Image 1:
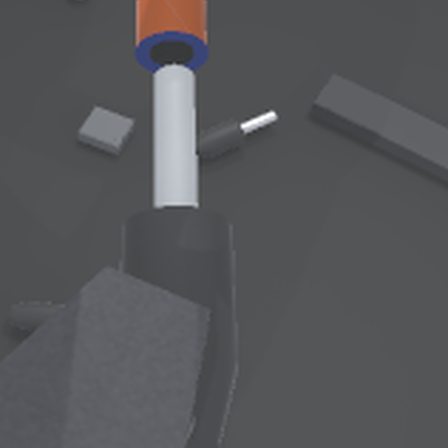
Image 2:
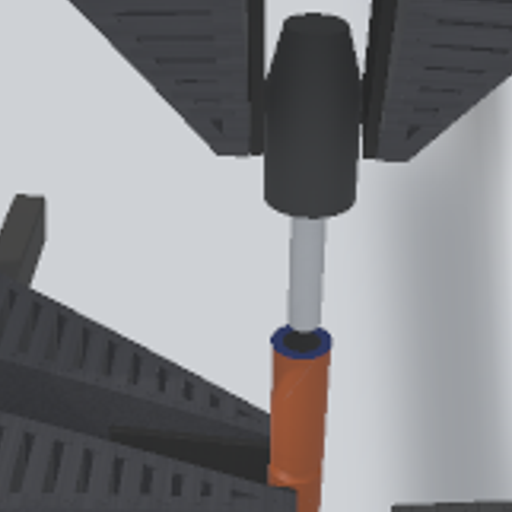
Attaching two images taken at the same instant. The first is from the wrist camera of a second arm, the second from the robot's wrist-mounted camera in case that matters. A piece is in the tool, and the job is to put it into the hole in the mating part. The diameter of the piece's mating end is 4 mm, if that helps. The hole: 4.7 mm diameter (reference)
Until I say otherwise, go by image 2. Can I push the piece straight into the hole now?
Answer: Yes. It's lined up and straight, so push it straight in.
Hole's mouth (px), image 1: [171, 53]
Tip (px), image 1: [173, 71]
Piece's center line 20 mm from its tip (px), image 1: [177, 250]
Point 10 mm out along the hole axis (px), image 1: [173, 135]
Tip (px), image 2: [304, 325]
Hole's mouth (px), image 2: [301, 341]
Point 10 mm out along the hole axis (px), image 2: [304, 272]
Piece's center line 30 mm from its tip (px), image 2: [313, 98]
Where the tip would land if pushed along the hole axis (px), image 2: [303, 340]
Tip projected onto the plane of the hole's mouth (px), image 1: [173, 54]
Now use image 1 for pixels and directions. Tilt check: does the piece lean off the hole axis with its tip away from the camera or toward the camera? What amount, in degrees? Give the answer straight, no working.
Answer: 0 degrees
